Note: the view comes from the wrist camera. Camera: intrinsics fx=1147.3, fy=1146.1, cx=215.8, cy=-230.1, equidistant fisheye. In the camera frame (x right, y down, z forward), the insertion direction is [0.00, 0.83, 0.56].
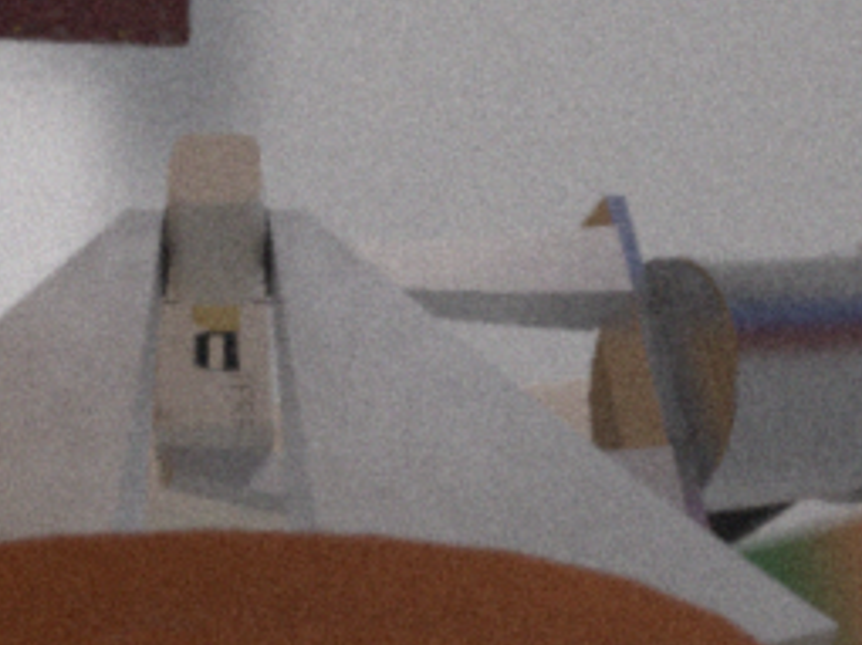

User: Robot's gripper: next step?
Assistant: It's lined up and straight, so push it straight in.
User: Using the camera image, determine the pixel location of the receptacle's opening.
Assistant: (216, 350)
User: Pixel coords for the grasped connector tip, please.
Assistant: (216, 309)
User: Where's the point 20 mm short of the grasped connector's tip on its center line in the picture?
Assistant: (216, 242)
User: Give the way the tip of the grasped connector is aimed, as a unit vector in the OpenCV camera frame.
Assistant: [0.00, 0.83, 0.56]
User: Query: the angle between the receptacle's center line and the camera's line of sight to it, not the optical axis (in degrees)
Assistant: 27
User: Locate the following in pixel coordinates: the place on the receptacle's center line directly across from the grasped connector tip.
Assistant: (216, 309)
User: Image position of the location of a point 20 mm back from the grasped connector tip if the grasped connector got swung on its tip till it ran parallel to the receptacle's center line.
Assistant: (216, 242)
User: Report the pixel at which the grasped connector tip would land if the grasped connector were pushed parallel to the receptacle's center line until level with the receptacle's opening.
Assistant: (216, 350)
